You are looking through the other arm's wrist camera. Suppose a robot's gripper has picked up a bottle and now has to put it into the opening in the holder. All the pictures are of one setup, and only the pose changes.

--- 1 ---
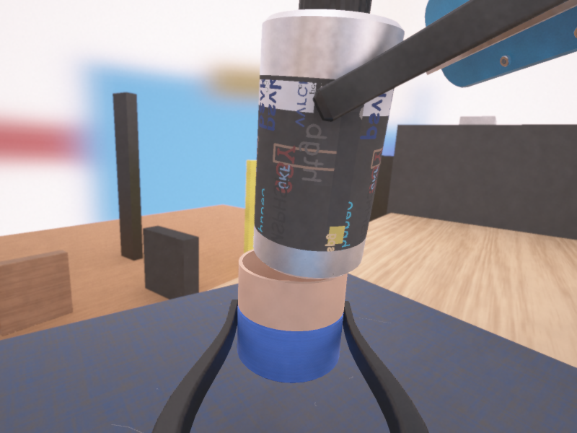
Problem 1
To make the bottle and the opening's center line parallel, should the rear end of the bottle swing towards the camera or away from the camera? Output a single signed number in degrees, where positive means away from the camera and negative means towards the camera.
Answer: 10
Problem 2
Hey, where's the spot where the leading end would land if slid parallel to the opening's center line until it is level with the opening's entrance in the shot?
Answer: (305, 271)
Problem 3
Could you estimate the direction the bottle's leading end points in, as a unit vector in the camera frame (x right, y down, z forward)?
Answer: [-0.07, 0.92, 0.39]
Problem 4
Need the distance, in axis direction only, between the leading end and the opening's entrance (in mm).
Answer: 9.6 mm

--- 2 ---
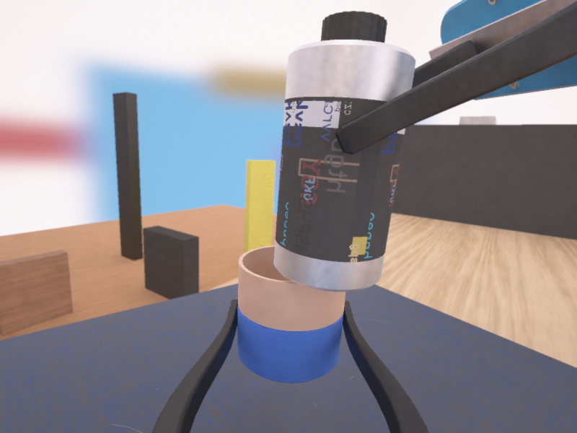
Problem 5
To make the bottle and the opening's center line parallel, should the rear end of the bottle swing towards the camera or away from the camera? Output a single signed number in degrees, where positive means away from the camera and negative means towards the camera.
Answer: 2
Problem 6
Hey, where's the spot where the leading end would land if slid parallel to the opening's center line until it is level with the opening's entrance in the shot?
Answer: (325, 272)
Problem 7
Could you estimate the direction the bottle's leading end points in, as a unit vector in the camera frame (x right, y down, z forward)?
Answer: [-0.07, 0.97, 0.25]
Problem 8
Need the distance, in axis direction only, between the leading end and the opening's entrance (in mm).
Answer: 1.5 mm

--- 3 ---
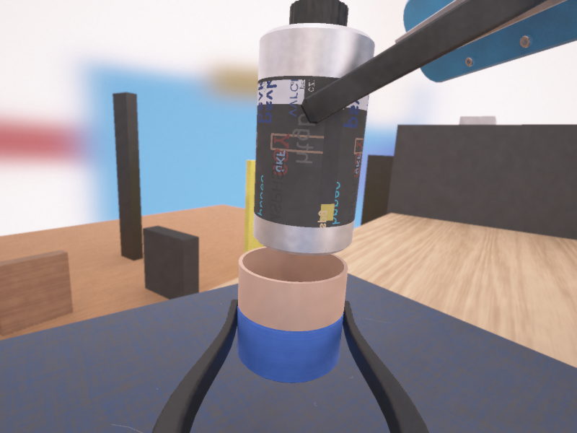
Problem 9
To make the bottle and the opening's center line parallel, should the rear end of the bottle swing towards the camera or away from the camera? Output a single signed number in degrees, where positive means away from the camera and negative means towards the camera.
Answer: 3
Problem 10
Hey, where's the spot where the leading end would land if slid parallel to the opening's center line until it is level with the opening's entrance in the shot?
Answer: (300, 259)
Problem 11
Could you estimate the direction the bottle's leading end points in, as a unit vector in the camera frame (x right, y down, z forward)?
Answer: [-0.05, 0.96, 0.27]
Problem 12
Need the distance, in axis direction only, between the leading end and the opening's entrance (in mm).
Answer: 11.1 mm
